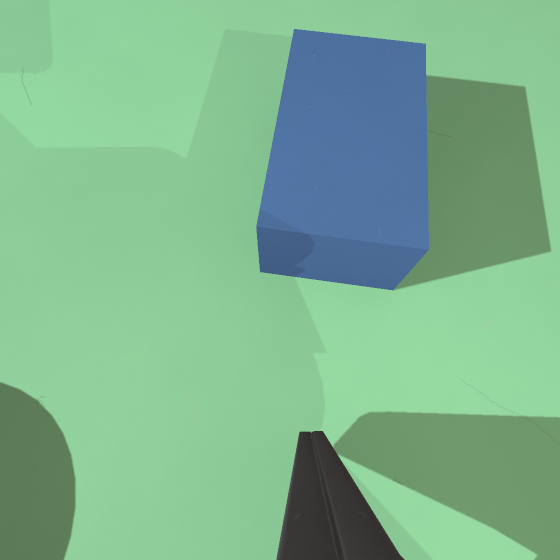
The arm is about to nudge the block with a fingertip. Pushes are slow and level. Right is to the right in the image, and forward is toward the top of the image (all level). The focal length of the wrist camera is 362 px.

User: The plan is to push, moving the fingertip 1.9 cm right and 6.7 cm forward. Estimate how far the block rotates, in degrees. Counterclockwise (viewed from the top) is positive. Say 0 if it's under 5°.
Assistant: 10

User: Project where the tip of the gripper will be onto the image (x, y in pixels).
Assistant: [360, 226]

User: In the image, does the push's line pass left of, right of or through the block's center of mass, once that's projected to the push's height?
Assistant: Right of it
